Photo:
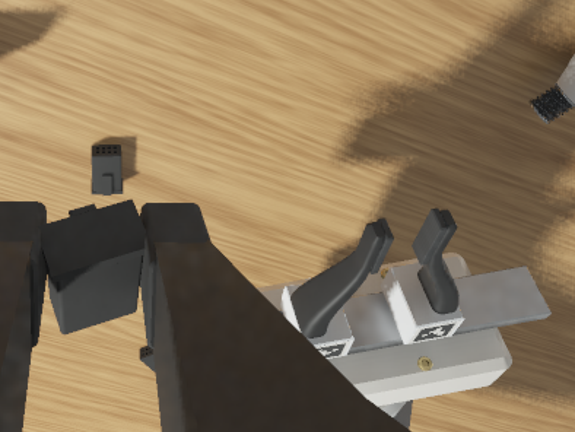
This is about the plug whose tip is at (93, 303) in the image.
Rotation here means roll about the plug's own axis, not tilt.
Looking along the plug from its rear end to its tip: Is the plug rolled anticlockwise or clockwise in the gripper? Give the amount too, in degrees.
anticlockwise, 19°
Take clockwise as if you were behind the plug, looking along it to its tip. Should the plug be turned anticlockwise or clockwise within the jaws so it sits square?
clockwise
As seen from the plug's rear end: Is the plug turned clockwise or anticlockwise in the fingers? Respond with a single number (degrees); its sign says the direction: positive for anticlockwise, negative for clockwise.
19
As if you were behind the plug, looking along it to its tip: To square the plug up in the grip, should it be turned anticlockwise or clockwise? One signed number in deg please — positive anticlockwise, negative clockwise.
-19
